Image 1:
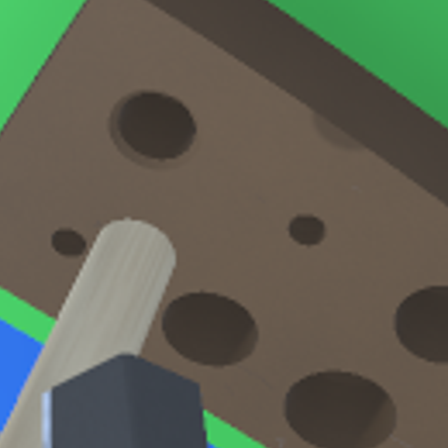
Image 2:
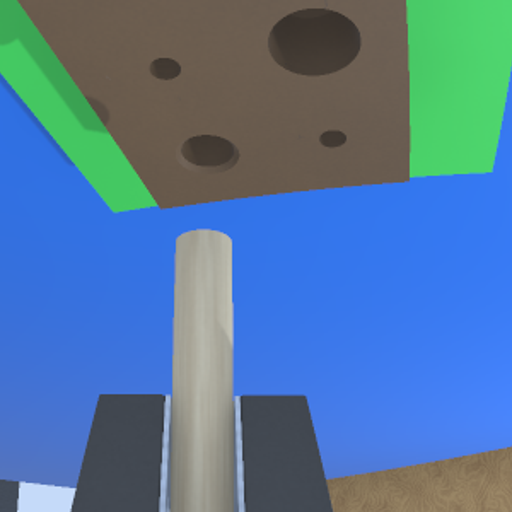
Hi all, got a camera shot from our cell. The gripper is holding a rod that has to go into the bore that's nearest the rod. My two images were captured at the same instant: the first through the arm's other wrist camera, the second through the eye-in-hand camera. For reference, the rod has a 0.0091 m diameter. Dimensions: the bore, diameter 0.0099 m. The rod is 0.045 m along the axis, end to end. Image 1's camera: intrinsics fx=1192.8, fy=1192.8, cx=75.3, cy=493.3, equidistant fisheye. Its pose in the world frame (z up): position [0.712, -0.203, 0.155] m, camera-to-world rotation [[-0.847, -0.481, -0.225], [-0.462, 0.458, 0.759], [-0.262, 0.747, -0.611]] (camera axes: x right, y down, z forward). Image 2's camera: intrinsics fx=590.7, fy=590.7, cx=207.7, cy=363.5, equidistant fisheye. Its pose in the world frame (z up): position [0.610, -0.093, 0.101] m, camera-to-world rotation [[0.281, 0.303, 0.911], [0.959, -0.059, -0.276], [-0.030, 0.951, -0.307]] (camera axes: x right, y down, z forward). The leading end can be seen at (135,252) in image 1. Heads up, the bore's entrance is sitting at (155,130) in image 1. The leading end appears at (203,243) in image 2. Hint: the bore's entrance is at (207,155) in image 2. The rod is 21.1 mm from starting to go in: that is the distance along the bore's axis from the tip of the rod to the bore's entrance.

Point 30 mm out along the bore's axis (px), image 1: (93,281)
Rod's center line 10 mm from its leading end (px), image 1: (110,309)
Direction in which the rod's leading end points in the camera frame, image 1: [0.30, -0.73, 0.61]
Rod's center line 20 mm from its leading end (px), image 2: (202,361)
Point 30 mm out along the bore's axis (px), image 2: (201,301)
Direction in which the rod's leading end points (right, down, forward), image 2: [0.00, -0.96, 0.27]
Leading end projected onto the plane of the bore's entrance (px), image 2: (207,143)
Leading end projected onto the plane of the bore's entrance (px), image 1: (173,151)
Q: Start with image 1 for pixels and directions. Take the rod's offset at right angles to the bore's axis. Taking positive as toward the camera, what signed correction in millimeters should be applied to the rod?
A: +1.8 mm
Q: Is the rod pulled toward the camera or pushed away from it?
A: pushed
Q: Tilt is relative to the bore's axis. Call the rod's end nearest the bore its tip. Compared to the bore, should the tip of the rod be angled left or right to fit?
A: Left.
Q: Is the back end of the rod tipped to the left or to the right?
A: left
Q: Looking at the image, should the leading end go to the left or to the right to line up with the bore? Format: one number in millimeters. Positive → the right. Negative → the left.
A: -3.1
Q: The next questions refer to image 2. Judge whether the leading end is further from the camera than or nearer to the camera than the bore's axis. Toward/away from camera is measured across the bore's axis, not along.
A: Nearer
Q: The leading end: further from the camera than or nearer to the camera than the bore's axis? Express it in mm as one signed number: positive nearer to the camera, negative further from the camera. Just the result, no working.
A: 3.6
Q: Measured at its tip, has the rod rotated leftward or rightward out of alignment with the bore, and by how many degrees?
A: Leftward, 2°
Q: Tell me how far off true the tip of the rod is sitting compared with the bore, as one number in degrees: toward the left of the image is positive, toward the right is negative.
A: 2°
